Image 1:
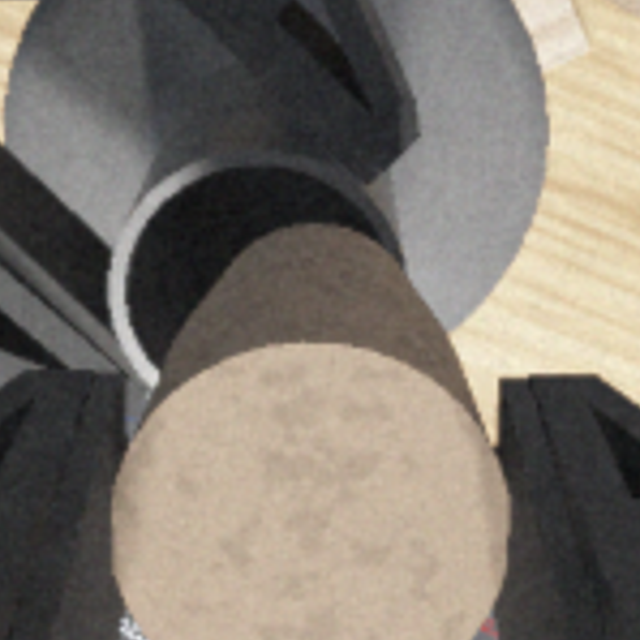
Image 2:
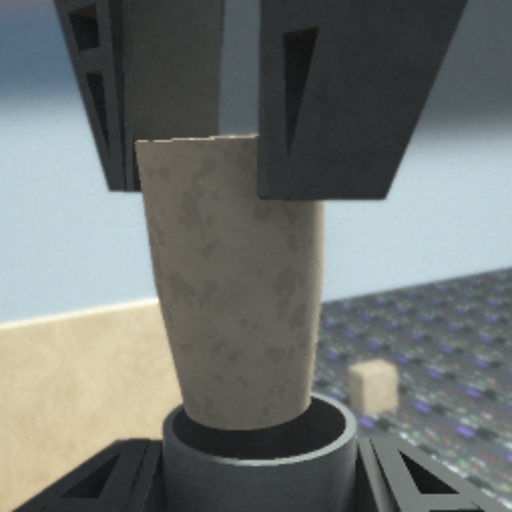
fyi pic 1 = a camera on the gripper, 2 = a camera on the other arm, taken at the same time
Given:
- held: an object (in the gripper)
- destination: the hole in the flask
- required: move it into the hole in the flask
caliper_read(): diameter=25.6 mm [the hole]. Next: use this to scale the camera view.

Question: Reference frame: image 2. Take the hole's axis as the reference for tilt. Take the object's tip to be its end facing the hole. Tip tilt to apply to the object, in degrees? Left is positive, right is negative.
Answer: +2°

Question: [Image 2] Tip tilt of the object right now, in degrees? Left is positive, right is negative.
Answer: -2°

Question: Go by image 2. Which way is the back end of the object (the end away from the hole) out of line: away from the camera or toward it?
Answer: Toward it

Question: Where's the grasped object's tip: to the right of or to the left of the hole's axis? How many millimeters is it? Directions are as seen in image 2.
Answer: left, 1.8 mm

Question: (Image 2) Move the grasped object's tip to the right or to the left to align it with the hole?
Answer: right

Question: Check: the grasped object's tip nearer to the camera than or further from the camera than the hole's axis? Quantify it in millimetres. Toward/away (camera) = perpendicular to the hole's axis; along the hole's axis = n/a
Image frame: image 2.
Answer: further, 5.7 mm

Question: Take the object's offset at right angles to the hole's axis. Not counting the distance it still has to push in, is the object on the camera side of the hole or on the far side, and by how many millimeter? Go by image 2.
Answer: On the far side, 5.7 mm.
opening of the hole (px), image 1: (259, 293)
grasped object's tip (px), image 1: (315, 323)
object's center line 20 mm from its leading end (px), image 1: (313, 408)
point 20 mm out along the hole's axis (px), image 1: (247, 387)
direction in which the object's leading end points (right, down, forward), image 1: [-0.02, -0.18, 0.98]
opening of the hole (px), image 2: (259, 420)
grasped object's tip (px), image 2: (247, 401)
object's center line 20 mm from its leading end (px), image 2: (239, 277)
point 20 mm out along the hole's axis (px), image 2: (257, 288)
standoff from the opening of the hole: 0.8 mm
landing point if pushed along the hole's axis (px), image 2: (247, 405)
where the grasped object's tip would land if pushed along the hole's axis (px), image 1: (315, 320)
